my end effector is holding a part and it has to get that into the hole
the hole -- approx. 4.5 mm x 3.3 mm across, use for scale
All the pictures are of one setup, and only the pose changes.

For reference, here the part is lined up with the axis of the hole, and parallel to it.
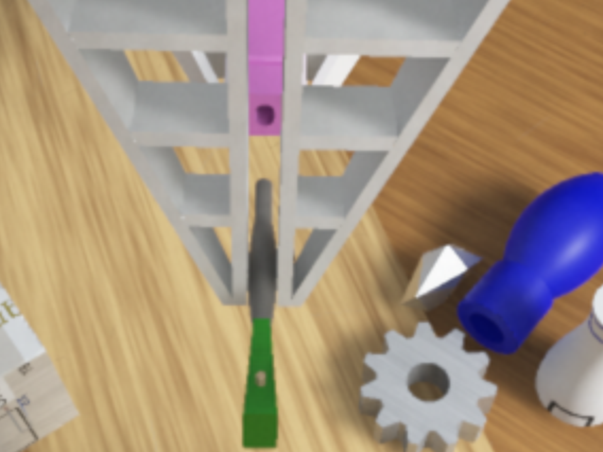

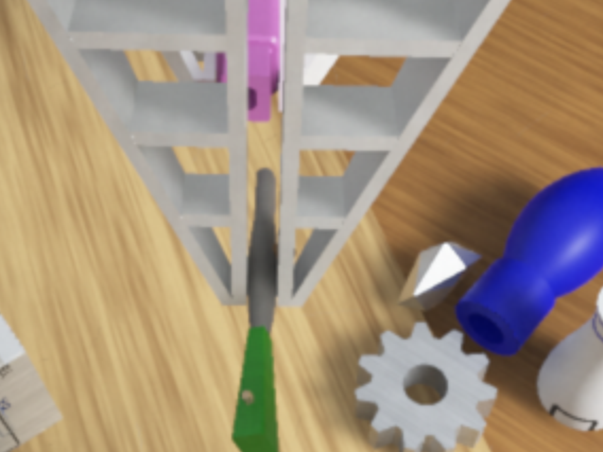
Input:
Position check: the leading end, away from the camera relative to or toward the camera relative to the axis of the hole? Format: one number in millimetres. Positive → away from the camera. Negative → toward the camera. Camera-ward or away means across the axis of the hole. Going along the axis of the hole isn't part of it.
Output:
6.2
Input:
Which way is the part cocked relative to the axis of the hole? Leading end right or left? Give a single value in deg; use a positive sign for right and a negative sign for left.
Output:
1
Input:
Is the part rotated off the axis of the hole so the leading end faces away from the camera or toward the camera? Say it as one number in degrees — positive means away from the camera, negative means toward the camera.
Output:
-8
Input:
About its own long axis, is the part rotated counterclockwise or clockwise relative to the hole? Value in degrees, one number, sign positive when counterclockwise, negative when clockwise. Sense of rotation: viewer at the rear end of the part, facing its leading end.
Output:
18
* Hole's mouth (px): (246, 98)

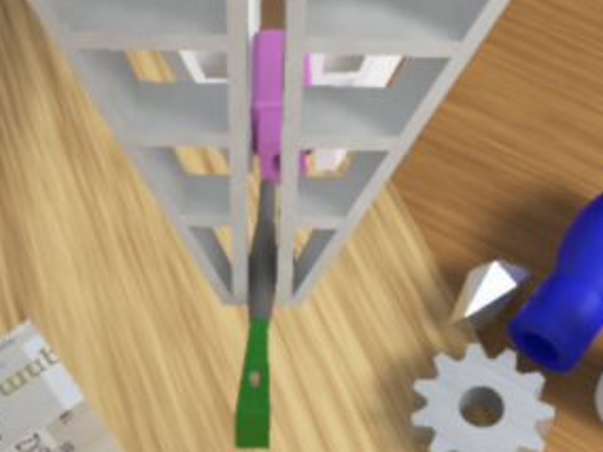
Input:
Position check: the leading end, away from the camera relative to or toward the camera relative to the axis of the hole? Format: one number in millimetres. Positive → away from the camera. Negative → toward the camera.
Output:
0.2
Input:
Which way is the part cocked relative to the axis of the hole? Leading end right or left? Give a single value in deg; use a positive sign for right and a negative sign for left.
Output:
2
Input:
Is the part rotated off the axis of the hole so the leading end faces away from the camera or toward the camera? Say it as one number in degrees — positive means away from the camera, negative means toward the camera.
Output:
0
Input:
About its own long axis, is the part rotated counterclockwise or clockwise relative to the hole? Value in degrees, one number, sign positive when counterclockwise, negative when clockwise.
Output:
-5
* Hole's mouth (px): (282, 164)

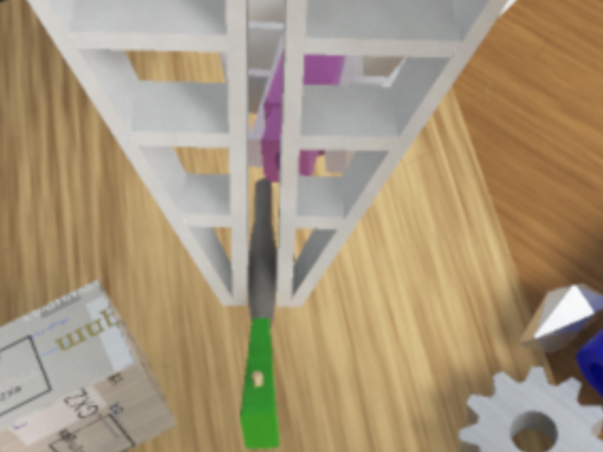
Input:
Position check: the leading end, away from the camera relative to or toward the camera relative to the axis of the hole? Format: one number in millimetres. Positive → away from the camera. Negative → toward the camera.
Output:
1.9
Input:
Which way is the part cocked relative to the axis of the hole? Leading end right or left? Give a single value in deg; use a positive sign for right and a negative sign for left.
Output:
-11
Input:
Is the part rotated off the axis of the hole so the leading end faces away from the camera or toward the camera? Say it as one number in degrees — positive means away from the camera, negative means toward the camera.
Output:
4
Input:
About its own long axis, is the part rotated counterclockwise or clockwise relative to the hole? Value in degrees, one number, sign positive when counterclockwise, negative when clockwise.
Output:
1
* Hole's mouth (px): (285, 162)

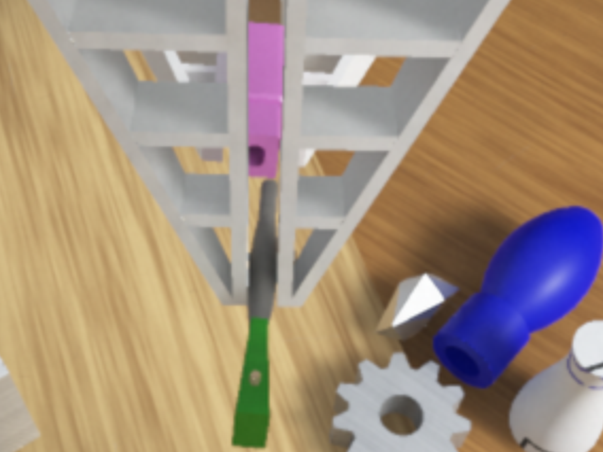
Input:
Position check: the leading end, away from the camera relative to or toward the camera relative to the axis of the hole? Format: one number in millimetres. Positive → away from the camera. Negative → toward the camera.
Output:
0.2
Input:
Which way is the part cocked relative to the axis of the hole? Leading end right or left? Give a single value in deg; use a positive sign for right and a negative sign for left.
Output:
3
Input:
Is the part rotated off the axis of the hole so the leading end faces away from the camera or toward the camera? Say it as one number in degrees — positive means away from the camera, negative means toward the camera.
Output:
0
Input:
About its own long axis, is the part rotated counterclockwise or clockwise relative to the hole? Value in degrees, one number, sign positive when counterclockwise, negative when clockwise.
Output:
-1
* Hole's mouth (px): (254, 156)

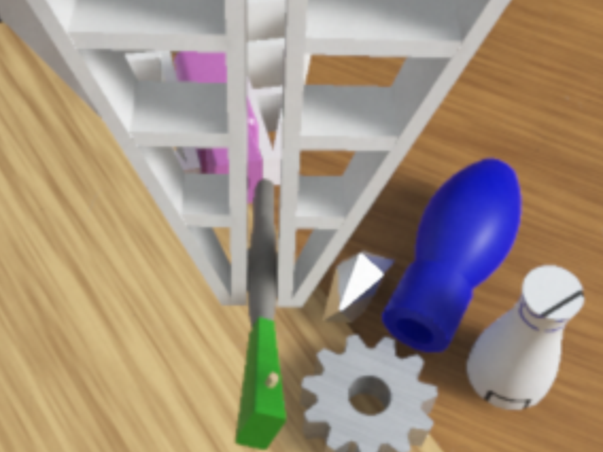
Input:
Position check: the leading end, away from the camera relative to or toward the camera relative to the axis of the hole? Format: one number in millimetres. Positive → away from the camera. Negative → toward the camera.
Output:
-1.2
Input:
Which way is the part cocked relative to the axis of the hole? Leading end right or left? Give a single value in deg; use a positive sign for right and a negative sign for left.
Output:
13
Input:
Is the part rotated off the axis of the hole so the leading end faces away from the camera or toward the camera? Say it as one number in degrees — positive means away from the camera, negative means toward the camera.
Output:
4
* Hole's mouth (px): (239, 184)

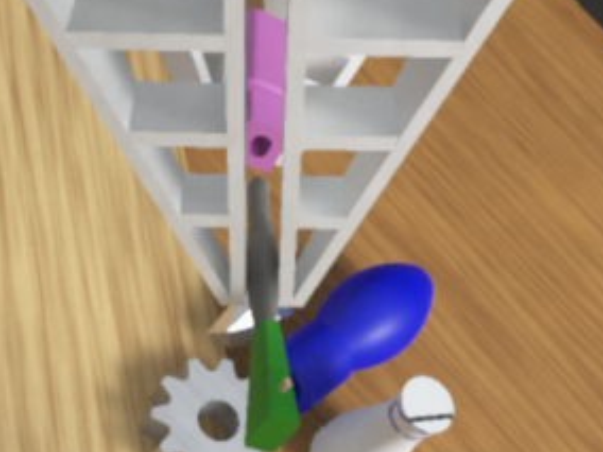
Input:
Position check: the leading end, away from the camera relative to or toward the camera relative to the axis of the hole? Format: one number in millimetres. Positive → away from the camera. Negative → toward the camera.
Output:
1.0
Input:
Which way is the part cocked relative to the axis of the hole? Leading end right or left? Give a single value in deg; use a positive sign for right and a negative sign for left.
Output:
-3
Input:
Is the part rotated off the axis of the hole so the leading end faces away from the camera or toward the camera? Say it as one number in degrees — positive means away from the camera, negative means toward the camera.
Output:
-2
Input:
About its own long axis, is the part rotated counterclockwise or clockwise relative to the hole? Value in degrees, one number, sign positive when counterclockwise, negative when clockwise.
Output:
-3
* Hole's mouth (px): (259, 146)

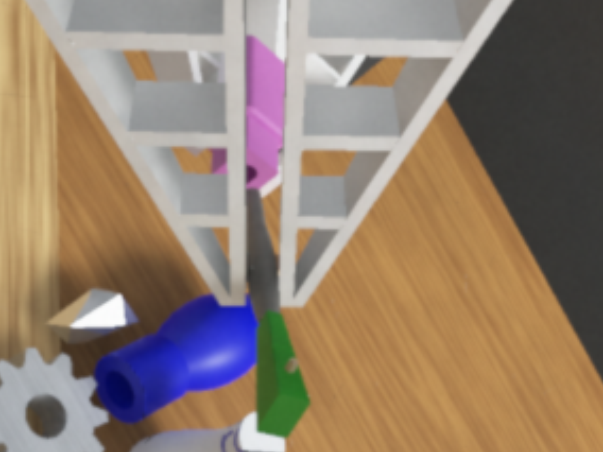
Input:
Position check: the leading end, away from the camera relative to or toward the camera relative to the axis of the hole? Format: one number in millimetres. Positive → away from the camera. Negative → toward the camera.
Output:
0.5
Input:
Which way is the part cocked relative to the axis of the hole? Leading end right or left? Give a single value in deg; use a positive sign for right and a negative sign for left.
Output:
-5
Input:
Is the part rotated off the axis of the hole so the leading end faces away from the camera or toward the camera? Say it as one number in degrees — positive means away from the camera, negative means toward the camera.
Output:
5
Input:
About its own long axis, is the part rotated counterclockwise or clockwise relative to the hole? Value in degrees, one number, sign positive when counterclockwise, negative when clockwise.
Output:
20
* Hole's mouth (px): (244, 175)
